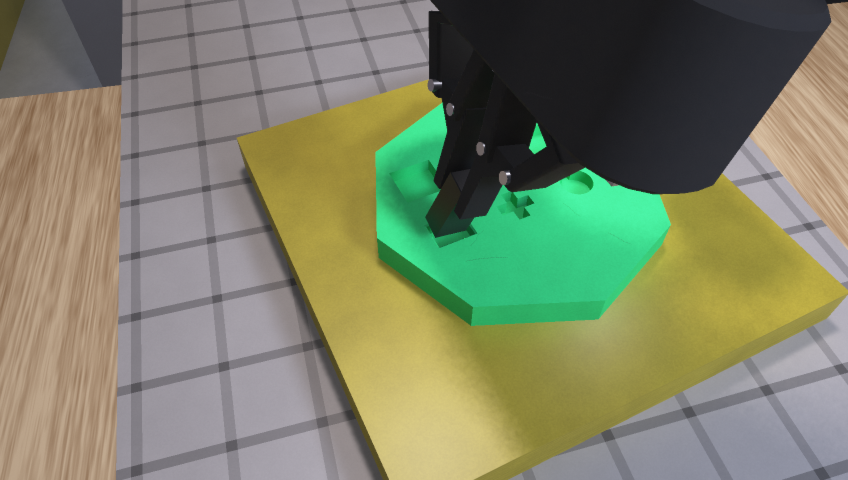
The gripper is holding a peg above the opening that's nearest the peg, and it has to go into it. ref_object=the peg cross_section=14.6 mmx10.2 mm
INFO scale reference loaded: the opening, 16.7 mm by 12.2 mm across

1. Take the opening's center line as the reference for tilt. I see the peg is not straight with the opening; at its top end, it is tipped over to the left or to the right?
It is tipped to the right.
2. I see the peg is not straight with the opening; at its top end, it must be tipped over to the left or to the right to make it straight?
It must be tipped to the left.
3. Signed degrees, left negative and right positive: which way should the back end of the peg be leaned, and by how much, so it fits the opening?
-18.0°
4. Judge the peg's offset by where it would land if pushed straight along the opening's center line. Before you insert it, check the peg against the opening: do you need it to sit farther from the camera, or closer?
Farther
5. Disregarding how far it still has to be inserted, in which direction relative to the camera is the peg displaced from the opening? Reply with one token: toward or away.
toward
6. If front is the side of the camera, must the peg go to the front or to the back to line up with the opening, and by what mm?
To the back, 1.5 mm.
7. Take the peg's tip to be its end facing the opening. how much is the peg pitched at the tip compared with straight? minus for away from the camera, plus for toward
-5.7°
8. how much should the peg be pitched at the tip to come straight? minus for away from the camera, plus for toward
+5.7°
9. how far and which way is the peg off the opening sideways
2.3 mm left
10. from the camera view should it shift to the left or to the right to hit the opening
to the right
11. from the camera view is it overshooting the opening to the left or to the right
to the left
